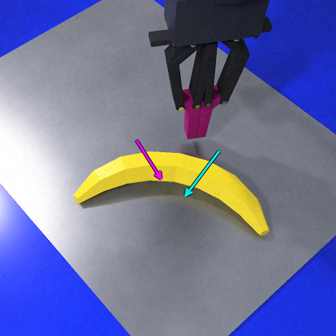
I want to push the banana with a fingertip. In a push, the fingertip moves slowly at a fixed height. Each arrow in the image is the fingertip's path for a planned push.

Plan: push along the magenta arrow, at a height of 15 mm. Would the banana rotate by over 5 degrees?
Yes
